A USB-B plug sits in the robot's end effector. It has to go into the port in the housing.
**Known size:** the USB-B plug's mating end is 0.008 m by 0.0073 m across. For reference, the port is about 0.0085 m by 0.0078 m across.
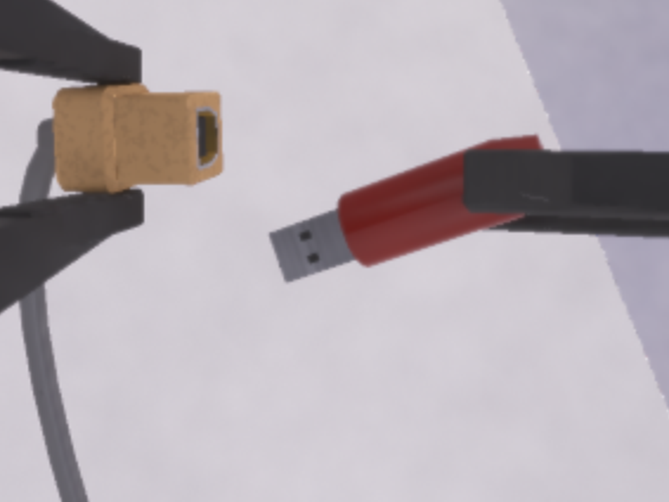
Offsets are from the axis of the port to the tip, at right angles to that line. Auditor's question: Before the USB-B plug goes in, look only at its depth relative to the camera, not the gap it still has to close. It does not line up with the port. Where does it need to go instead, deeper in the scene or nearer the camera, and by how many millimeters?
Nearer the camera, 2.9 mm
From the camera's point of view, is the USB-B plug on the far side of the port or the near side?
The far side
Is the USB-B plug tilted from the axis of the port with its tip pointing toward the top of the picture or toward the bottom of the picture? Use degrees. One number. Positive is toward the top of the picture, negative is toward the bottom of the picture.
-21
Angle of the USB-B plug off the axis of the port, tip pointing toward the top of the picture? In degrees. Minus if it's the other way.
-21
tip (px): (283, 255)
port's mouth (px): (207, 136)
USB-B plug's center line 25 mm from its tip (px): (434, 202)
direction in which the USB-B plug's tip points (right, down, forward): [-0.87, 0.36, 0.33]
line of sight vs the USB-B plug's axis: 69°
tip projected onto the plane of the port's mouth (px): (210, 251)
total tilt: 21°
